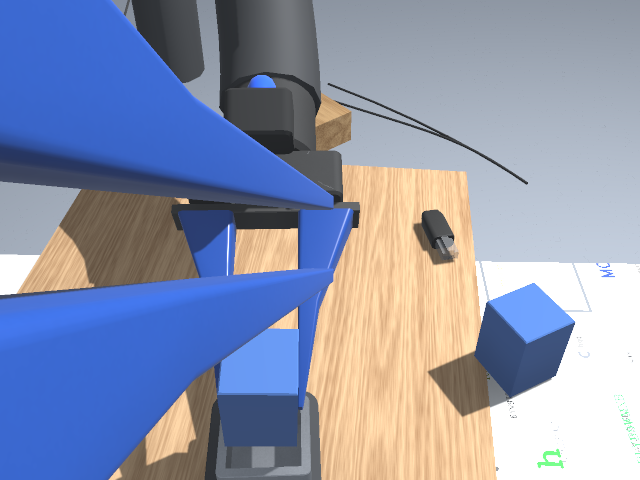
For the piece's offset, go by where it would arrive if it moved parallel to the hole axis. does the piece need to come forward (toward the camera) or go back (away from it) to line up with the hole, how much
forward, 2.4 mm

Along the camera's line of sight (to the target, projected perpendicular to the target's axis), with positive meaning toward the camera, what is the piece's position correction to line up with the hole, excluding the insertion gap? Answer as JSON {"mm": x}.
{"mm": 2.4}

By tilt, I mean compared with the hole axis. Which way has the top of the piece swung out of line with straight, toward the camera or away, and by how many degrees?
Toward the camera, 6°
